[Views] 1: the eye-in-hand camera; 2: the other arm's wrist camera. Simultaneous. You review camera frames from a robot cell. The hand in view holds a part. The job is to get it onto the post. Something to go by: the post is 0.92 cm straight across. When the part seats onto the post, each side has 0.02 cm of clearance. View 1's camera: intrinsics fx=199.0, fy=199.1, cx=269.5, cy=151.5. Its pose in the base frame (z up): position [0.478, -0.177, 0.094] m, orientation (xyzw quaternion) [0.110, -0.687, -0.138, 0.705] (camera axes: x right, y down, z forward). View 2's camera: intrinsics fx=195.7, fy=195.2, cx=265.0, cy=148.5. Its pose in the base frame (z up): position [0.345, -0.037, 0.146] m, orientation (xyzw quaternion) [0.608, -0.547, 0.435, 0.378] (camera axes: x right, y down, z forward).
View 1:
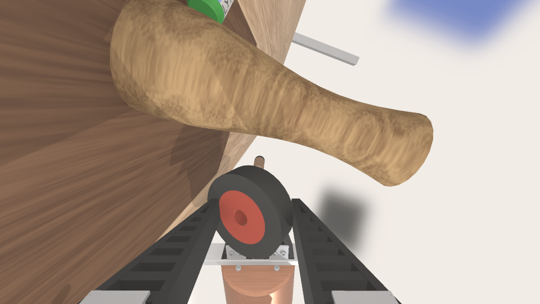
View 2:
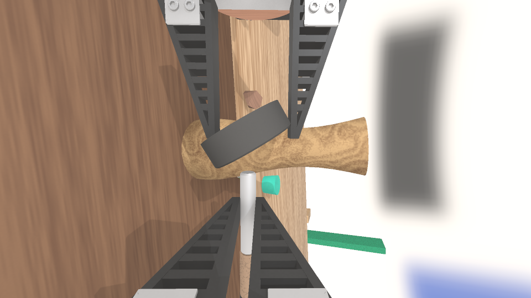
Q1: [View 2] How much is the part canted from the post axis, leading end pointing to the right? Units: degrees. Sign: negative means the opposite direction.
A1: 30
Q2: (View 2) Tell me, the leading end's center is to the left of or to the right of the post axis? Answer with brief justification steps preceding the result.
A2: Leading end at (253, 145), post at (247, 172)
Gap along the axis ≈ 14.8 mm
Pushed straight on, it lands at (253, 170)
Its miss has a component of 5.8 px to the right
Scale that way ≈ 1.72 px/mm
Offset = 5.8 / 1.72 = 3.4 mm
=> right
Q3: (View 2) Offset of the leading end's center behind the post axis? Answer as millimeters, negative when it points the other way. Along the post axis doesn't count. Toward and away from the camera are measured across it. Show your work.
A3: View 2: leading end at (253, 145), post at (247, 172)
View 1: leading end at (256, 204), post at (253, 197)
Let g be the gap along the axis, d the offset away from view 2's camera, and s the offset to the right in view 2
s ≈ 3.4 mm
In view 2 it looks 15.1 mm out along the axis: 0.97 g + 0.23 d = 15.1
In view 1 it looks 3.8 mm out along the axis: 0.48 g - 0.85 d - 0.21 s = 3.8
Solving: g = 14.8 mm, d = 3.1 mm
=> 3.1
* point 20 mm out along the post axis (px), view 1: (250, 213)
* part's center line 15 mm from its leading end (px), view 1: (240, 217)
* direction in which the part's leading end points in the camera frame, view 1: [0.51, -0.25, 0.82]
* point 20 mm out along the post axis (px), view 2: (247, 137)
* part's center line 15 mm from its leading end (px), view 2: (240, 123)
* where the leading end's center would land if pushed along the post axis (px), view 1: (258, 192)
